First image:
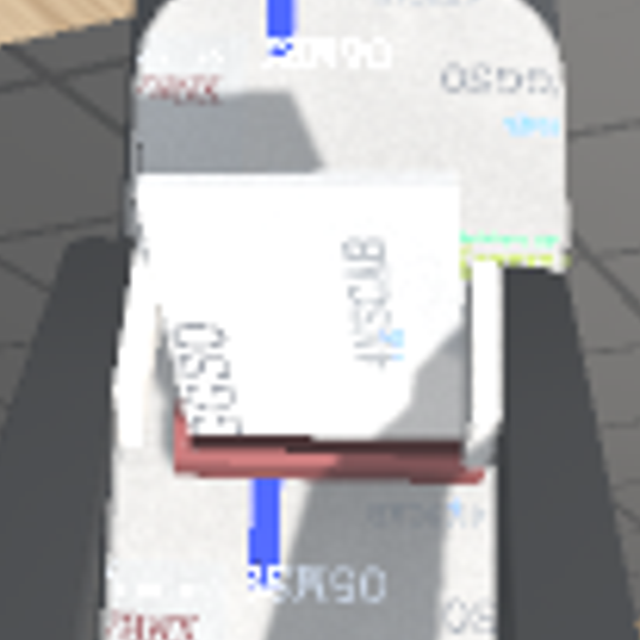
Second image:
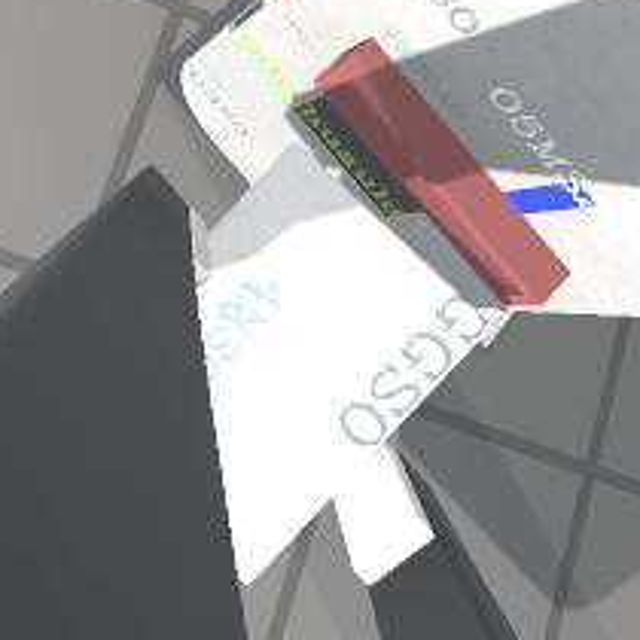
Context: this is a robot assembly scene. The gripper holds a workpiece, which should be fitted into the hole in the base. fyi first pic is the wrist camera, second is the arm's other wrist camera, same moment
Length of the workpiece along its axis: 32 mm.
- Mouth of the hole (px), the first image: (329, 435)
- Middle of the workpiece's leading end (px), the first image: (327, 428)
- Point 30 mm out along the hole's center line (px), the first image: (342, 321)
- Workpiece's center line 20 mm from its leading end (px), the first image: (308, 282)
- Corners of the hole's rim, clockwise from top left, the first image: (189, 413), (470, 421), (470, 457), (188, 449)
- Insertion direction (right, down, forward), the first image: [0.00, 0.35, 0.94]
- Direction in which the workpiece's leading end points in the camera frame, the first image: [0.10, 0.62, 0.77]
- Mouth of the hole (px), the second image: (425, 191)
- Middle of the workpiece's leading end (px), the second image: (394, 233)
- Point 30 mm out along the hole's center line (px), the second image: (190, 435)
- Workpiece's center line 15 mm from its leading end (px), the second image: (277, 358)
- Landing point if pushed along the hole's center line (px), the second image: (432, 193)
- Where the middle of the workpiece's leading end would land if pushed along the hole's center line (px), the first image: (325, 445)

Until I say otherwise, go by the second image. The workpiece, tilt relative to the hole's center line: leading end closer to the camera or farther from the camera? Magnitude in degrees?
19.3° closer

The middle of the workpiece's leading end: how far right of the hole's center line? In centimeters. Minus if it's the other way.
0.06

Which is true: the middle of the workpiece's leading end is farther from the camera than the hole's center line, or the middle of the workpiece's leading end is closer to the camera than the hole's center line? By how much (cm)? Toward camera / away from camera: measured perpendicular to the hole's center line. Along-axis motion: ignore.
0.08 cm closer
